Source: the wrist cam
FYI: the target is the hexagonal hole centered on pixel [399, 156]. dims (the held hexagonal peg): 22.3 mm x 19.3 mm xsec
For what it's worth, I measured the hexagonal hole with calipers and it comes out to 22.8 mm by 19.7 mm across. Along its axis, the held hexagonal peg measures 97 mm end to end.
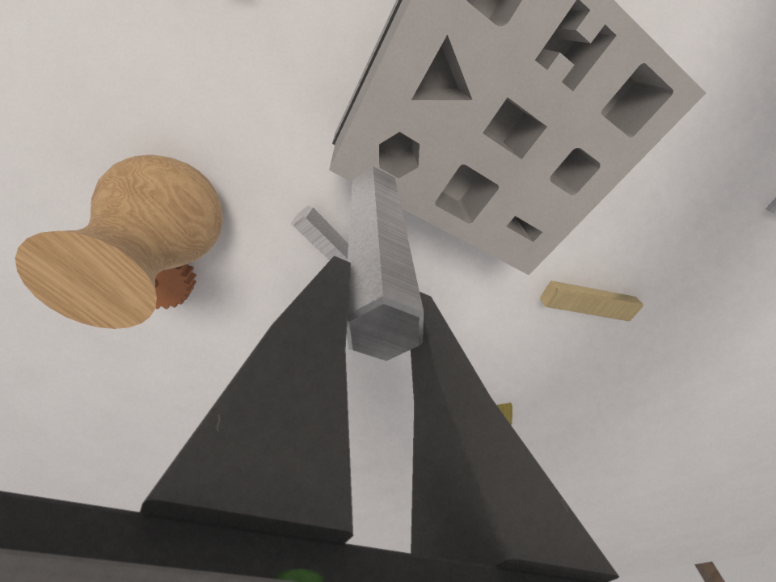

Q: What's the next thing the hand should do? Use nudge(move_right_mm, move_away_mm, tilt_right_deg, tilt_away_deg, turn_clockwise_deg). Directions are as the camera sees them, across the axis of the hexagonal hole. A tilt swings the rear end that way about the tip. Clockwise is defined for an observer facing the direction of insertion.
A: nudge(13.9, -7.4, -1, 1, 2)

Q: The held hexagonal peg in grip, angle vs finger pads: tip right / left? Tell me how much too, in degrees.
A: left, 1°

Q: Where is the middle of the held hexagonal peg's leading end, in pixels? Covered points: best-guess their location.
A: [374, 189]

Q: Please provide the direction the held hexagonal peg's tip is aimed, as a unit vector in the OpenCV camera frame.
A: [-0.07, -0.59, 0.80]

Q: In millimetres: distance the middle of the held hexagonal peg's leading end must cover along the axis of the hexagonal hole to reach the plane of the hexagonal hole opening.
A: 19 mm

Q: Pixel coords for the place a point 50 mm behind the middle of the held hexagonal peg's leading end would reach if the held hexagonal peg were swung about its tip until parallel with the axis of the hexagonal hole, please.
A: [376, 244]

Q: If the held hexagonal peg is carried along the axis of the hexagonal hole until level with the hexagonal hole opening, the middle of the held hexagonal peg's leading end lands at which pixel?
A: [373, 174]
